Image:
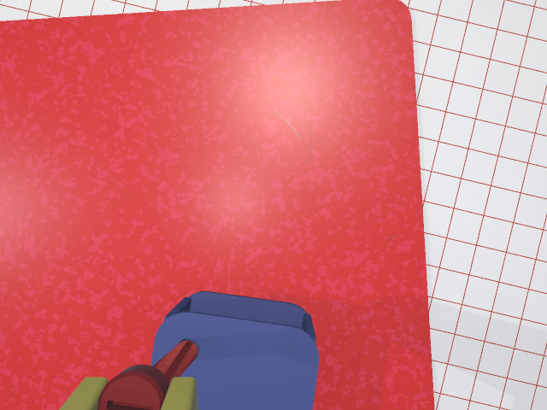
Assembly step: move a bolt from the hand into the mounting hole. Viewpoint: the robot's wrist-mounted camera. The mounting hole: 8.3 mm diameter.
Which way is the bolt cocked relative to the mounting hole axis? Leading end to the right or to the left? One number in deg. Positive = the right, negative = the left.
0
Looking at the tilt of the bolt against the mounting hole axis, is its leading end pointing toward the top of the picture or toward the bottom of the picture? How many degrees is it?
Down, 8°
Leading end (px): (187, 351)
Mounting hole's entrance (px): (188, 349)
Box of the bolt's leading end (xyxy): [176, 340, 197, 362]
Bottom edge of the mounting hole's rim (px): (188, 360)
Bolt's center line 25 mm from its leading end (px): (165, 372)
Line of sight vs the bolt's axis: 19°
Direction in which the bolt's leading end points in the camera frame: [0.00, 0.13, 0.99]
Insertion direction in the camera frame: [0.00, 0.00, 1.00]
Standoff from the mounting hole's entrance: 2.2 mm
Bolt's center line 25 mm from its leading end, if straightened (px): (165, 384)
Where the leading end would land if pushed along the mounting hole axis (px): (188, 349)
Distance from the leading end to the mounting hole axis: 0.1 mm
